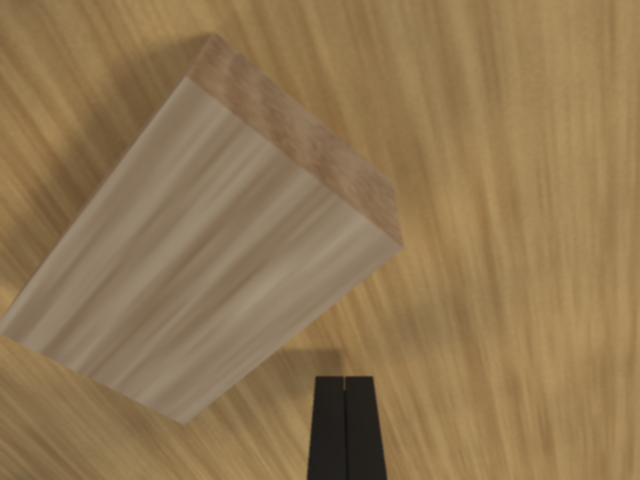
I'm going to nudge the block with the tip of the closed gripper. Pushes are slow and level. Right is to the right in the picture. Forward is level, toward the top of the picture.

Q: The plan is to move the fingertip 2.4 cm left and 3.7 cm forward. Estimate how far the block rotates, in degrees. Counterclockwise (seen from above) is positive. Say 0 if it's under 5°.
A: 0
